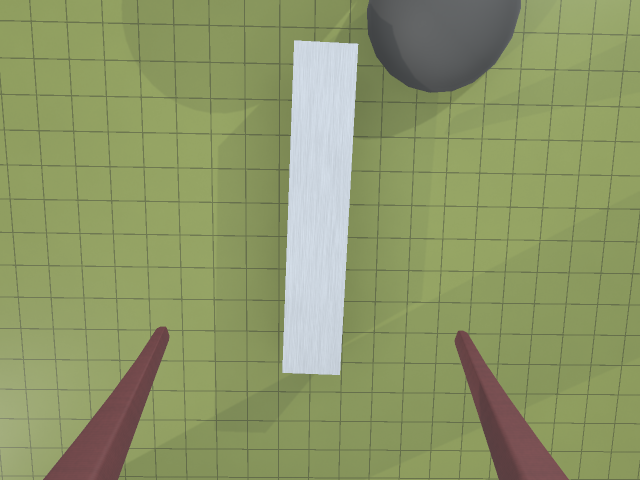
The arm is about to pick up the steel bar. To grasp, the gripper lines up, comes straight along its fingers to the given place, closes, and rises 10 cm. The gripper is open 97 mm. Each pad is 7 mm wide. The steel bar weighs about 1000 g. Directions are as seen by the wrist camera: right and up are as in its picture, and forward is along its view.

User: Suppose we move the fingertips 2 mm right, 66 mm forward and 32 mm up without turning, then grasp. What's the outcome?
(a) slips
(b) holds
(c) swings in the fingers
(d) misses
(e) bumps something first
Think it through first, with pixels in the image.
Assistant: Open fingertips: [223, 237] and [412, 240]
Their height above the table: 9 mm
Way in: clear.
The fingers overlap it by 27 mm from their tips.
Width at the pads: 27 mm
Once gripped, the pads press on it head-on.
Weight: about 1000 g
Center of mass: [318, 214]
The pads can hold that.
Answer: b
